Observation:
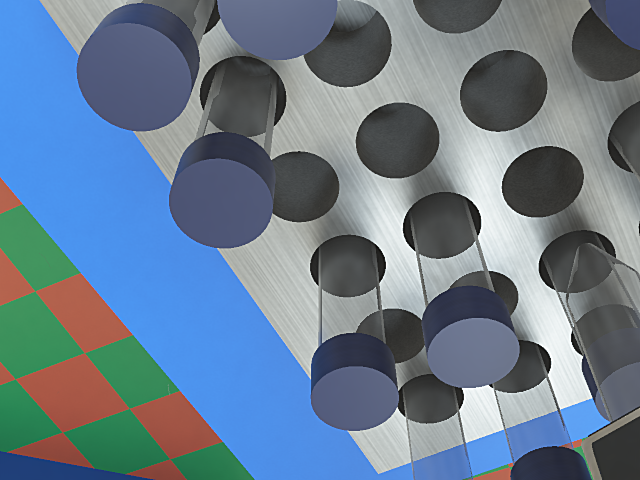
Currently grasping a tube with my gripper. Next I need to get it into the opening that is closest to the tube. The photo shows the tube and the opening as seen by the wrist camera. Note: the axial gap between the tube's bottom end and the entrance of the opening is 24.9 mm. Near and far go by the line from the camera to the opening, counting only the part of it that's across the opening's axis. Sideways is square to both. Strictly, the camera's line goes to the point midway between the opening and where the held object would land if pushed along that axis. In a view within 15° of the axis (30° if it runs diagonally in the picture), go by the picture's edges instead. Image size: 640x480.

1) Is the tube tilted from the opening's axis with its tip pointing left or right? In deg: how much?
2 degrees right
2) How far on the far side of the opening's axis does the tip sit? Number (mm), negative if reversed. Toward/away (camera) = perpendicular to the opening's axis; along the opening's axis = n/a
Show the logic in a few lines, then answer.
Tip at (585, 249), opening at (542, 182)
Gap along the axis ≈ 24.9 mm
Pushed straight in, it lands at (552, 185)
Its miss has a component of 6.5 px away from the camera
Scale that way ≈ 4.0 px/mm
Offset = 6.5 / 4.0 = 1.6 mm
Answer: 1.6
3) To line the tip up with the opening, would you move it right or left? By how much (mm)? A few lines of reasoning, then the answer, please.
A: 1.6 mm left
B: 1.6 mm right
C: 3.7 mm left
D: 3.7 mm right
Tip at (585, 249), opening at (542, 182)
Gap along the axis ≈ 24.9 mm
Pushed straight in, it lands at (552, 185)
Its miss has a component of 8.1 px right
Scale that way ≈ 4.92 px/mm
Offset = 8.1 / 4.92 = 1.6 mm
Answer: A
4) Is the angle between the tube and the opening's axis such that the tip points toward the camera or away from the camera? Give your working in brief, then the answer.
Tip at (585, 249)
20 mm back along its center line: (618, 325)
If it were straight, that would be at (619, 316)
The difference has a component of 7.9 px away from the camera
At about 4.58 px/mm, that's 7.9 / 4.58 = 1.7 mm
Its back end leans asin(1.7 / 20) = 5° that way, so its tip points toward the camera
Answer: toward
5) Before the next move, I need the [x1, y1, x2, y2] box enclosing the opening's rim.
[501, 146, 583, 217]
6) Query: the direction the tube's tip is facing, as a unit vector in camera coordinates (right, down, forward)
[-0.01, -0.62, 0.79]
